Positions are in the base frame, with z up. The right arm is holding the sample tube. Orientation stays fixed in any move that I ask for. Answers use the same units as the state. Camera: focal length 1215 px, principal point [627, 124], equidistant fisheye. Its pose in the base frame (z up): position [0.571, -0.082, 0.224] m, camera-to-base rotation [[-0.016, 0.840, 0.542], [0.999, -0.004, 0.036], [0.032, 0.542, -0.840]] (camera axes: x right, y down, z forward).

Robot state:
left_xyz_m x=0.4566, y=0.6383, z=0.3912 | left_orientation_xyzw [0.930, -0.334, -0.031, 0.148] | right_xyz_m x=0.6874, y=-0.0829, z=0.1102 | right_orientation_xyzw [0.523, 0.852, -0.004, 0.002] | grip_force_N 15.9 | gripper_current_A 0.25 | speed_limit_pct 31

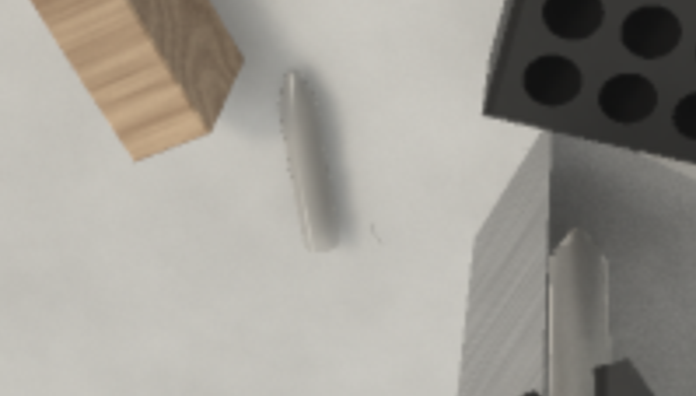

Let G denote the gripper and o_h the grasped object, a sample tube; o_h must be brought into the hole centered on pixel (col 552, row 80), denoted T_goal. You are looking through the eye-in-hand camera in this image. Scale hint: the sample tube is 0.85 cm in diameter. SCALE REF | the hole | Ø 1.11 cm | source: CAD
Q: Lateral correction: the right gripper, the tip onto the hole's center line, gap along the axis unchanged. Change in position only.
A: x=-0.0033, y=-0.0047, z=0.0000
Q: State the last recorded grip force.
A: 15.9 N
